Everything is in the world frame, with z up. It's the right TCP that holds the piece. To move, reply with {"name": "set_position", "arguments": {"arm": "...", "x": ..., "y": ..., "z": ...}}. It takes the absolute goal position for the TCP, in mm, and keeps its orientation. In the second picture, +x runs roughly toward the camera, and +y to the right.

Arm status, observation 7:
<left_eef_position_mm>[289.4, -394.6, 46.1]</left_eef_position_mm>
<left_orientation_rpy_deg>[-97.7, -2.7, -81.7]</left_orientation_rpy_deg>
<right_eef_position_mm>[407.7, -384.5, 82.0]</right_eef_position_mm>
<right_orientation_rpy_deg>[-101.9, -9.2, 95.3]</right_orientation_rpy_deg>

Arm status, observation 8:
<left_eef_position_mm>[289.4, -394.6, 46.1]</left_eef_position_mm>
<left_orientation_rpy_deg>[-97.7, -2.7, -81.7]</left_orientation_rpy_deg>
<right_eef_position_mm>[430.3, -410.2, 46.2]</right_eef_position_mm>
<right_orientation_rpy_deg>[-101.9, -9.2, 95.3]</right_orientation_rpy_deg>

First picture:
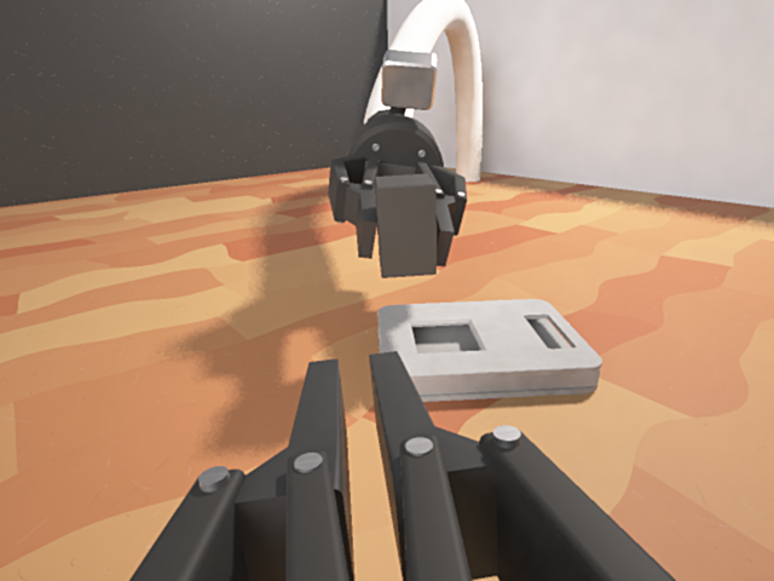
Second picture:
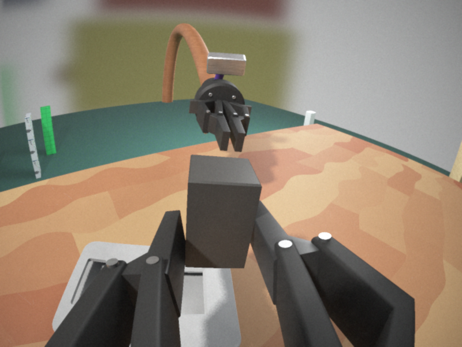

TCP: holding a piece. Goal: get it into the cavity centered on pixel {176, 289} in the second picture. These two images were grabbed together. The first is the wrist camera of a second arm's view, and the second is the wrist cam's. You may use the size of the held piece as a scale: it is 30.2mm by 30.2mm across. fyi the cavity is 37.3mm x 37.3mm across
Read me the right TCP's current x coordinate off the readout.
430.3 mm

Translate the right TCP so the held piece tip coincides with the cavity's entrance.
{"name": "set_position", "arguments": {"arm": "right", "x": 428.9, "y": -433.1, "z": 2.9}}

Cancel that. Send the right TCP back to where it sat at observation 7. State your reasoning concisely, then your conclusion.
Now at [430.3, -410.2, 46.2]
Move by [-22.6, 25.7, 35.8]
x: 430.3 - 22.6 = 407.7
y: -410.2 + 25.7 = -384.5
z: 46.2 + 35.8 = 82.0
So: {"name": "set_position", "arguments": {"arm": "right", "x": 407.7, "y": -384.5, "z": 82.0}}
